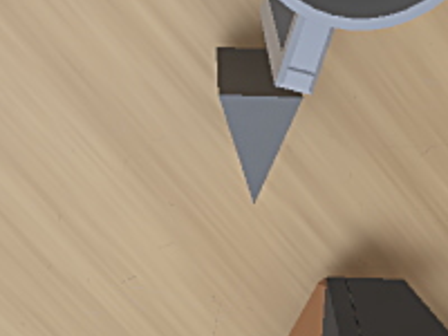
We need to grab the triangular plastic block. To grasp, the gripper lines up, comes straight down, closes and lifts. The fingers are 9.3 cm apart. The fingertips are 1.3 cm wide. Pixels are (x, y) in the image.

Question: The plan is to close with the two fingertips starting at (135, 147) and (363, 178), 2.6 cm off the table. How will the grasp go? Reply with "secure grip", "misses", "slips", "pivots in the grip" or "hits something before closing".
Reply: secure grip
